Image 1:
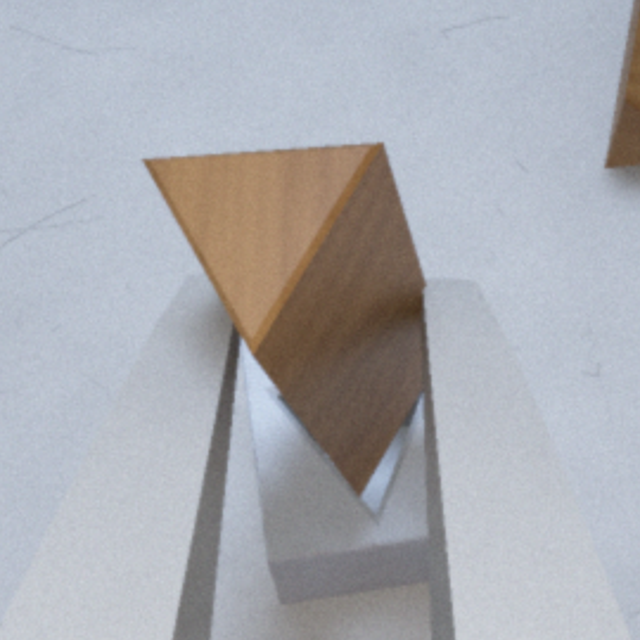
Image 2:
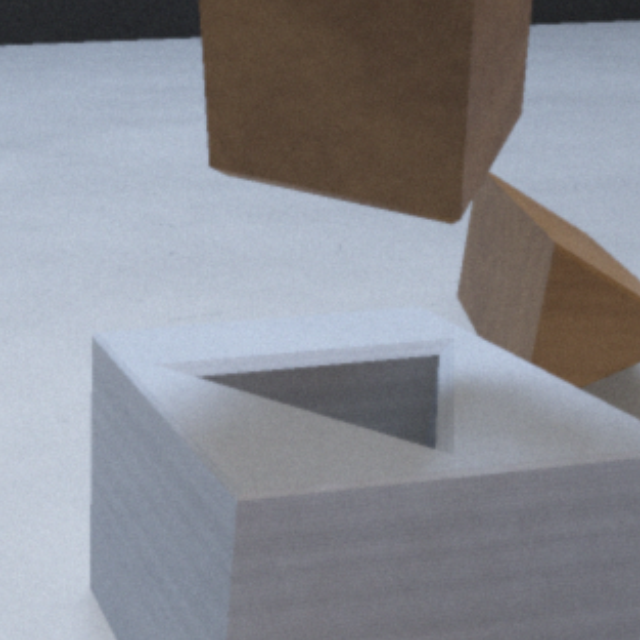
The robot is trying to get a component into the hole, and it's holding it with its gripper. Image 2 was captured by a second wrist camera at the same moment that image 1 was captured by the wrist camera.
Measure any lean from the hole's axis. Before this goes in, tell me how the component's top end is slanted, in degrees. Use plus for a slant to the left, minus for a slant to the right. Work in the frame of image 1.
+8°
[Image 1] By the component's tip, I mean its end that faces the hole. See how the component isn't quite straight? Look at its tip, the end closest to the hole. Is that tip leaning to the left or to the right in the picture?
Right
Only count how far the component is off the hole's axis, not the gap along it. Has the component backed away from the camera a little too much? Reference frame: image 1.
No
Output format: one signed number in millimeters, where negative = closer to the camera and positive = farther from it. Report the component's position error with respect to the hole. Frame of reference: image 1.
-2.6
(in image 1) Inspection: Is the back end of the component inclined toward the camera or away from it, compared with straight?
The back end is inclined 5° toward the camera.
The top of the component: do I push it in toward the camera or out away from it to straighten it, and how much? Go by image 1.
Out away from the camera, 5 degrees
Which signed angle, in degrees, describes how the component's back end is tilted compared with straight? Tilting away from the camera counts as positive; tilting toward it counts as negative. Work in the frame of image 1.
-5°
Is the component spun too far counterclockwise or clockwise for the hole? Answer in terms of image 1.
Clockwise
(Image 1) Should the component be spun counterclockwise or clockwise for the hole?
Counterclockwise
